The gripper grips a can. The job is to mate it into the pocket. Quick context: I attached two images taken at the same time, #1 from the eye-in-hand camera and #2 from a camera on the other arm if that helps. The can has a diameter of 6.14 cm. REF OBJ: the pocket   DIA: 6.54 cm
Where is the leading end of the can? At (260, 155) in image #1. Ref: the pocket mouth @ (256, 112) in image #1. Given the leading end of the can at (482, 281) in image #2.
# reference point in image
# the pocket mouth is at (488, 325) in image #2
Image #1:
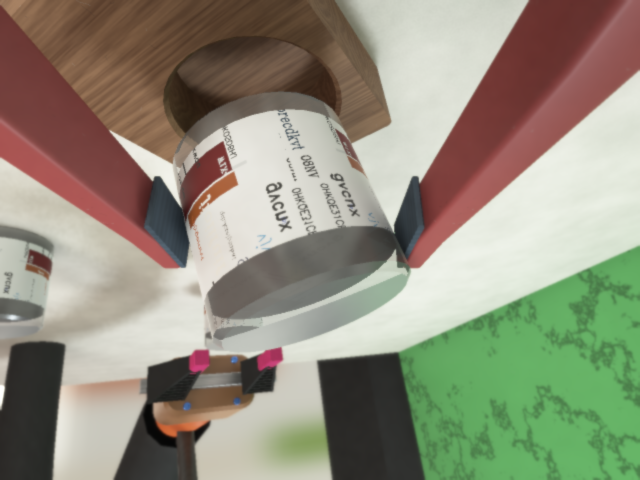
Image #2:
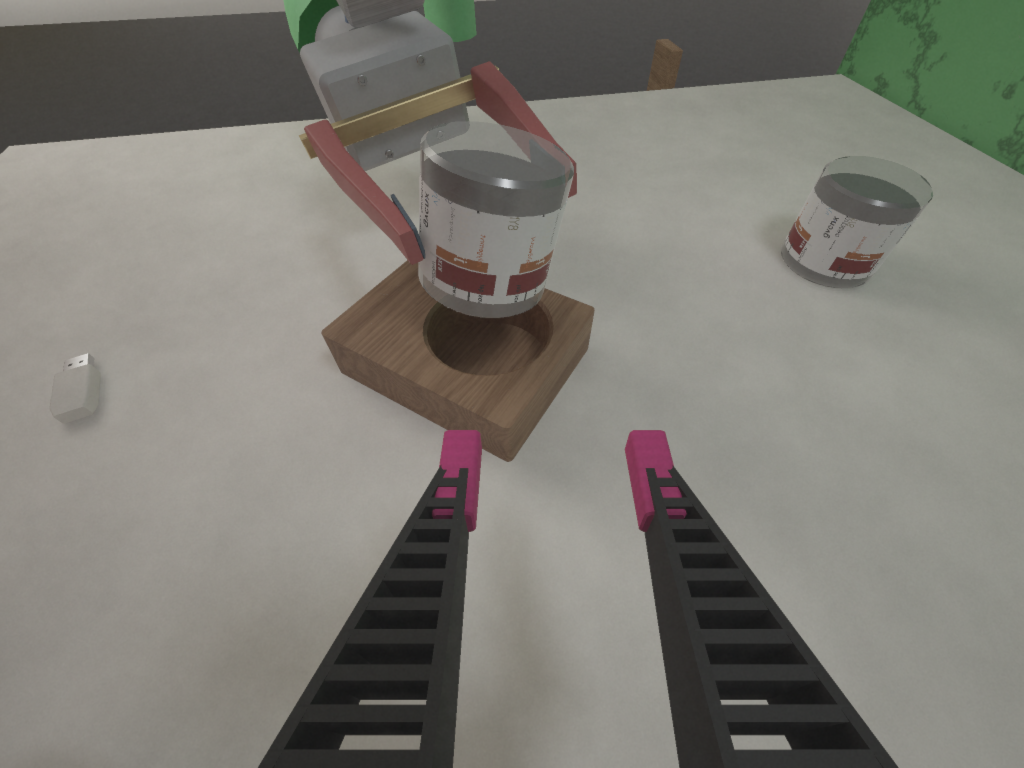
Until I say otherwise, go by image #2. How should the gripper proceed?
Tilt the can's tail end 10.8° to the left and 4.7° toward the viewer, pivoting on its leading end. Shift the can 5.4 mm toward the viewer. Then slide it straight in.
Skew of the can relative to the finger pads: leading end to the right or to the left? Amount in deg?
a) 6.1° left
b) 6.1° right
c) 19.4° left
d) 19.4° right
c
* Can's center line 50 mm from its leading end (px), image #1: (305, 280)
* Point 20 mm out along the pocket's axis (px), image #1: (259, 153)
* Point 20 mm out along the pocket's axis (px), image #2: (486, 296)
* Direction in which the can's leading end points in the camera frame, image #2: [-0.18, 0.68, 0.71]
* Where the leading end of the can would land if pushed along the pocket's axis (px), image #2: (485, 318)
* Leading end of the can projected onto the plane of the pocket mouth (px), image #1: (256, 102)
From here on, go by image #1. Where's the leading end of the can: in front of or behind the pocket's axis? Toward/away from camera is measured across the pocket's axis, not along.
In front
